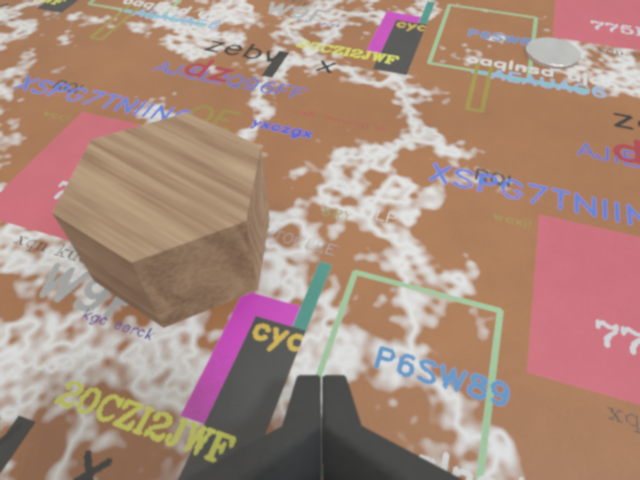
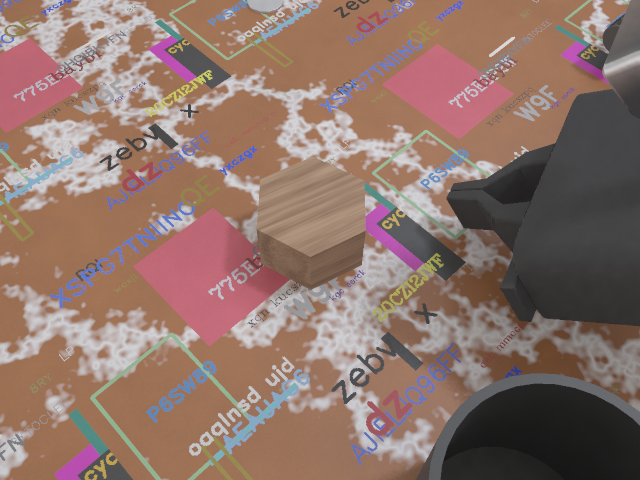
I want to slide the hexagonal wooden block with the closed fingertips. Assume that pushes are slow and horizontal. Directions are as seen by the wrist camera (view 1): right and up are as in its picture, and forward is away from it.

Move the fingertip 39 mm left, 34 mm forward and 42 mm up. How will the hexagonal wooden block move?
It slides along with almost no turn.

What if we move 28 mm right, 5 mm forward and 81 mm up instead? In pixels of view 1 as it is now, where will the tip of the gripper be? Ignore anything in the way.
[444, 58]

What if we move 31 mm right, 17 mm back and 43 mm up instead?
[490, 223]

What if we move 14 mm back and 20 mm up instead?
[321, 340]

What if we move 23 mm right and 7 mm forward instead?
[419, 408]

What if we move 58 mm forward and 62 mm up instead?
[321, 173]

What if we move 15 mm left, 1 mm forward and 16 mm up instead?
[256, 344]
